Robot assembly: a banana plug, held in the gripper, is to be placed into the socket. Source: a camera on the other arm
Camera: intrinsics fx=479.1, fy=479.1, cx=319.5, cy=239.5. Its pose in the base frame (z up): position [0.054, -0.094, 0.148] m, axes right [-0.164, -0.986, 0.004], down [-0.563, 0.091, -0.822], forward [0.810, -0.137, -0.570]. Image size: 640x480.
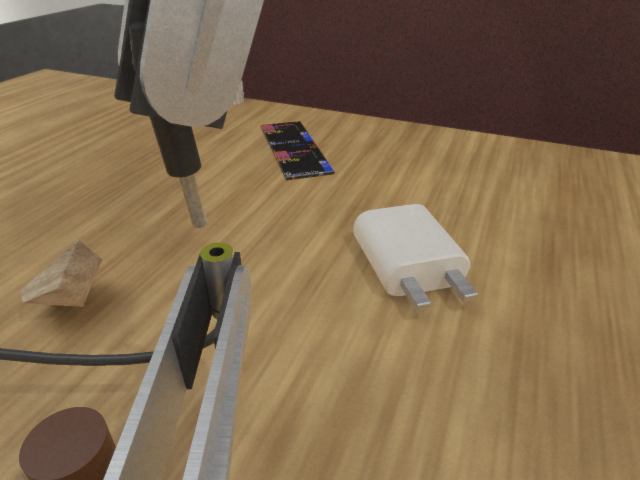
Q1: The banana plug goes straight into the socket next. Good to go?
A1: Not yet. Tilt the banana plug's back end 5 deg right and 3 deg away from the camera, pivoting on its leading end. Shift the banana plug 3.2 mm right and 1.0 mm towards the camera. Then slide it straight in.
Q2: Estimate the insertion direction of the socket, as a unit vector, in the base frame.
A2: [0.02, 0.00, -1.00]
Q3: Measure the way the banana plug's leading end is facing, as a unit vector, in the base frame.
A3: [0.08, -0.08, -0.99]
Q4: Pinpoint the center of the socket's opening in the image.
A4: [216, 251]
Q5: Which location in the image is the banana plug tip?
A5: [200, 225]
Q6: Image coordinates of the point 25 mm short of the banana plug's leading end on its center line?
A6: [176, 142]
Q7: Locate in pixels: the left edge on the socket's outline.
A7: [208, 253]
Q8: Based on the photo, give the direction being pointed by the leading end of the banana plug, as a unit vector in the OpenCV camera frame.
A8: [0.06, 0.77, 0.64]
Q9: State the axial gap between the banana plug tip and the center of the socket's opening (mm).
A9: 9.0
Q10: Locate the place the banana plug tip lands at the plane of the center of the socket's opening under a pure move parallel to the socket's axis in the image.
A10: [204, 251]
